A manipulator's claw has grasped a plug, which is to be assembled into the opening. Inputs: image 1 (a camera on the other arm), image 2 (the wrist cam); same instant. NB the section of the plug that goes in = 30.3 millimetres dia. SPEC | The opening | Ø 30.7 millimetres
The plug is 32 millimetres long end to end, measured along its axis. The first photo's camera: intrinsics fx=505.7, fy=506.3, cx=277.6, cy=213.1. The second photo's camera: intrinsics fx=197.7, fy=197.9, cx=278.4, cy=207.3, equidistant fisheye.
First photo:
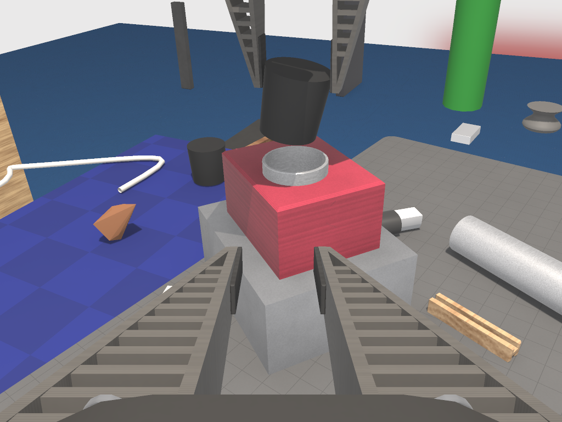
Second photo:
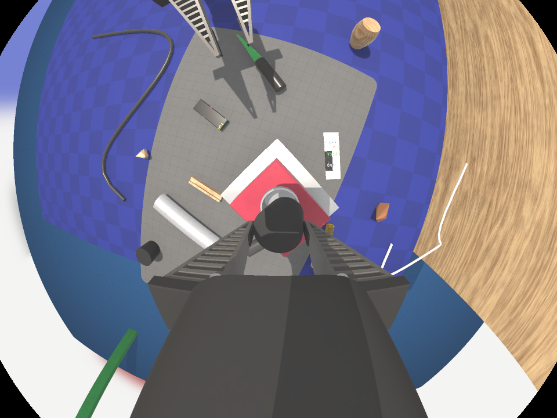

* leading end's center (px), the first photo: x=287, y=131
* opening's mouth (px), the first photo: x=295, y=158
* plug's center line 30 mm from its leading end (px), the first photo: x=298, y=72
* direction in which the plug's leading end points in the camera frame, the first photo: [-0.15, 0.82, 0.55]
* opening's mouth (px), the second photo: x=280, y=207
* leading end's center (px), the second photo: x=285, y=214
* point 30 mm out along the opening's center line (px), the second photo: x=280, y=220
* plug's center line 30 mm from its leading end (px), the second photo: x=278, y=229
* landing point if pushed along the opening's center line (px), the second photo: x=284, y=209
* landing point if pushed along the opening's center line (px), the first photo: x=288, y=156
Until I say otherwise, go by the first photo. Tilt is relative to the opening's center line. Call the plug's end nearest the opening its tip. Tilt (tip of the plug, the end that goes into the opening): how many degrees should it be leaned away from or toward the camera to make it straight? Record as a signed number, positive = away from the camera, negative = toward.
-3°
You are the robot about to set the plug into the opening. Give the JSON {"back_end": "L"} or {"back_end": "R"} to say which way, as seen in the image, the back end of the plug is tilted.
{"back_end": "R"}
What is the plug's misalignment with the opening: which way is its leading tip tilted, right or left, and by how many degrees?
Left, 10 degrees
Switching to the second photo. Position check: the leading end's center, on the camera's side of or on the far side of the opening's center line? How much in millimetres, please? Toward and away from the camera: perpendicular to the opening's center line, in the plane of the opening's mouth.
far side, 2.1 mm
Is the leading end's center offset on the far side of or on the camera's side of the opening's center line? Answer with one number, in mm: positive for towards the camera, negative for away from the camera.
-2.1
